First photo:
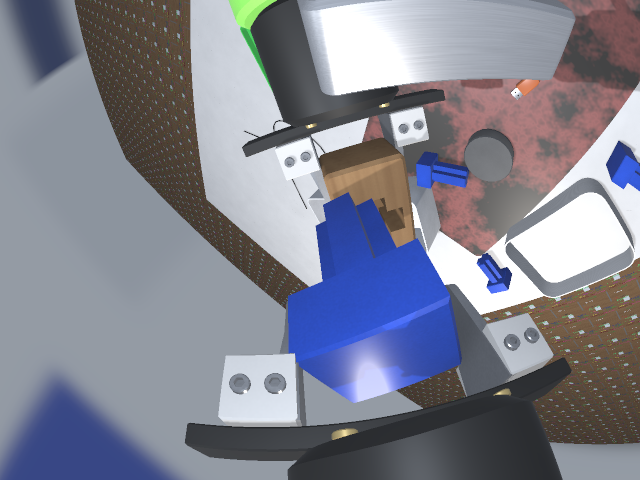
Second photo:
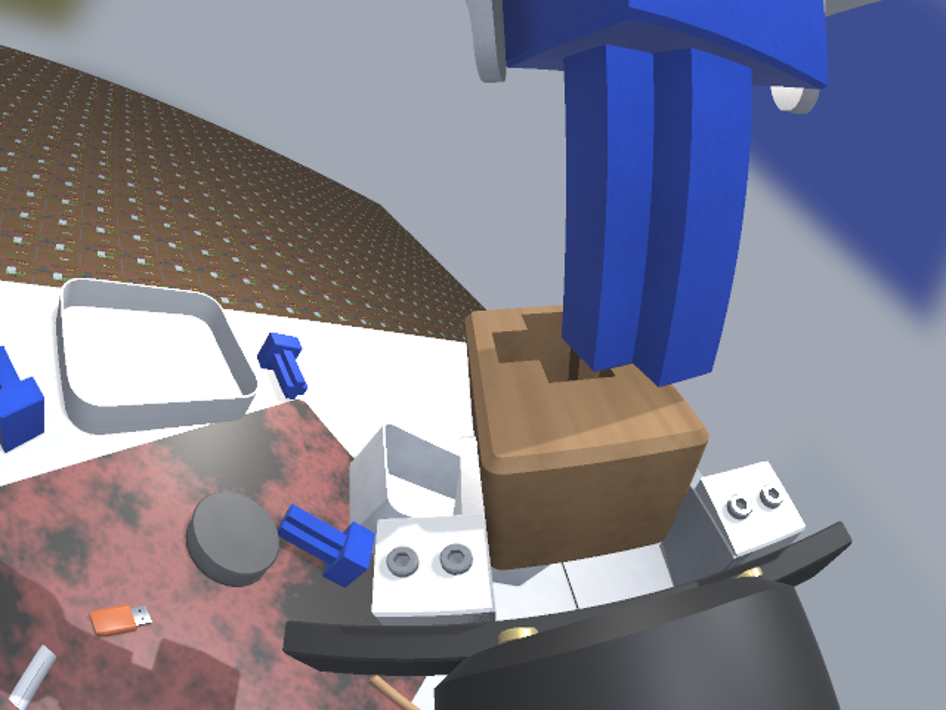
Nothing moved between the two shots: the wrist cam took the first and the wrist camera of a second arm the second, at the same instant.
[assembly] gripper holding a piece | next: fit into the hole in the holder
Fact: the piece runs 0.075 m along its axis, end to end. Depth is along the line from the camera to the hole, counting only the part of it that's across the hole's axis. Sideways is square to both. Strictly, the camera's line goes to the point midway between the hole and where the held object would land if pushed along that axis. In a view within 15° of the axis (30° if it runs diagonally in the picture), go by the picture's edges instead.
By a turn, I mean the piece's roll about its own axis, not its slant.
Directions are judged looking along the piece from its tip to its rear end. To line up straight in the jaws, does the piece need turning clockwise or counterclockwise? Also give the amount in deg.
26° counterclockwise

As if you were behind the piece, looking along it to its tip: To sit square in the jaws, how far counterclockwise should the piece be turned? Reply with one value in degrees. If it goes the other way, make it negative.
-26

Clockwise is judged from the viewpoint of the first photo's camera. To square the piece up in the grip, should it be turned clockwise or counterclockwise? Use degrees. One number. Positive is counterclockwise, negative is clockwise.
-26

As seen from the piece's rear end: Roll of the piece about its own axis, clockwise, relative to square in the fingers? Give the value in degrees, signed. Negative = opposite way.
-26
